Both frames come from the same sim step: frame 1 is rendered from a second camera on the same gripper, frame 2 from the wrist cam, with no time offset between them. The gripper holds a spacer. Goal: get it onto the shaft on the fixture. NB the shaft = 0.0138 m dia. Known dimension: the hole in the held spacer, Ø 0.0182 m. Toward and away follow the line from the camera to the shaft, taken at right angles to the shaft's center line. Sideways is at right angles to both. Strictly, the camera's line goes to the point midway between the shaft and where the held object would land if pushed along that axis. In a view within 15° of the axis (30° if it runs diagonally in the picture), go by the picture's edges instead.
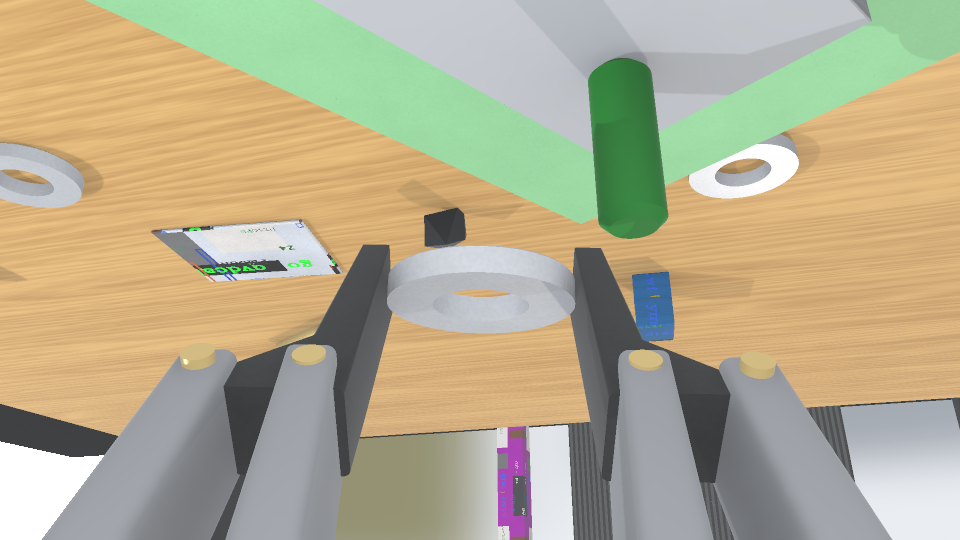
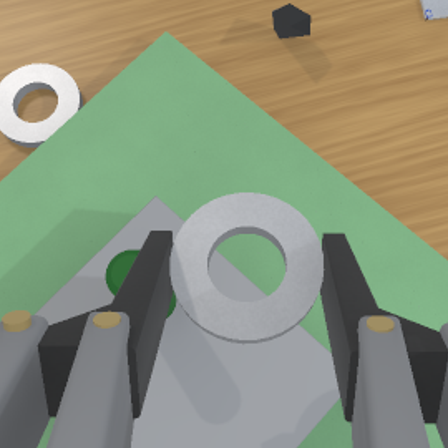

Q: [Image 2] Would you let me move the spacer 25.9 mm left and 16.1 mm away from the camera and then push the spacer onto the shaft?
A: Not yet. Tilt the spacer's rear end 2.1° left, pivoting on its leading end. Then make that move, and guide it straight on.
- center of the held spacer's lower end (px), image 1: (481, 281)
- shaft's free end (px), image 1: (633, 228)
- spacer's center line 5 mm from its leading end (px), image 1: (480, 306)
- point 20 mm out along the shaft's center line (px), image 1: (643, 323)
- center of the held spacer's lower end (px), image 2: (246, 269)
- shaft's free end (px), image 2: (130, 272)
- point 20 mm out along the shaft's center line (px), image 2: (111, 251)
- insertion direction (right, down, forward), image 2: [0.03, 0.28, 0.96]
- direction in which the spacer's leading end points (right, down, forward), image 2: [0.00, 0.32, 0.95]
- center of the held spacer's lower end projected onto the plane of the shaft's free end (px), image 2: (248, 281)
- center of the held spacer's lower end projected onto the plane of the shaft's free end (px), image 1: (481, 224)
